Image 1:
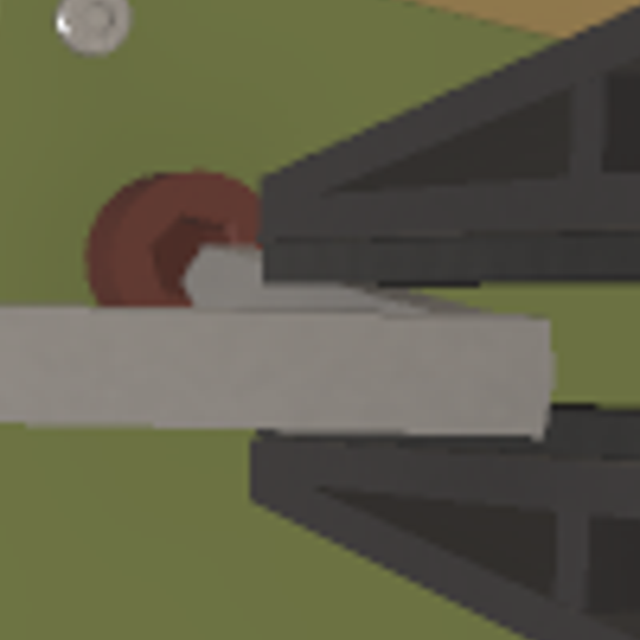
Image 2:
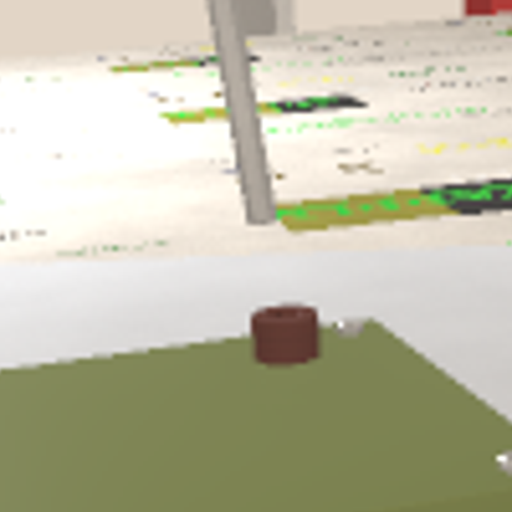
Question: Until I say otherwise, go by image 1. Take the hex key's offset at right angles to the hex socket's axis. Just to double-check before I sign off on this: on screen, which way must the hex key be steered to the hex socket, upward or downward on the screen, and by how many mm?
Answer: Upward, 1.2 mm

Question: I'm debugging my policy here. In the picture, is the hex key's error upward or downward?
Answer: Downward

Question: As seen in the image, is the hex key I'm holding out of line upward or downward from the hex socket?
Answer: downward

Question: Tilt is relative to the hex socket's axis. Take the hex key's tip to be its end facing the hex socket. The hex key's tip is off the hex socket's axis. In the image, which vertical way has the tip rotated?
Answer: Up

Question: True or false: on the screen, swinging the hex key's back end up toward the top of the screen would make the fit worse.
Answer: False

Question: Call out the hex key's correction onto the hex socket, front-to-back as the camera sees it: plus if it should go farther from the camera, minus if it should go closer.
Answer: +2.4 mm

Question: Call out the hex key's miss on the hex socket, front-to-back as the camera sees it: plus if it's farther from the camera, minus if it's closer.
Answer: -2.4 mm

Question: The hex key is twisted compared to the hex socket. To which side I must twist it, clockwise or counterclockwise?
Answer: Clockwise

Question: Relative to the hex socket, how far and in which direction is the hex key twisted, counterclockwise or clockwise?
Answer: It's twisted 13° counterclockwise.

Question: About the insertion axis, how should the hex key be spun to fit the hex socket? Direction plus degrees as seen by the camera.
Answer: CW 13°

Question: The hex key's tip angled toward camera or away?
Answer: away
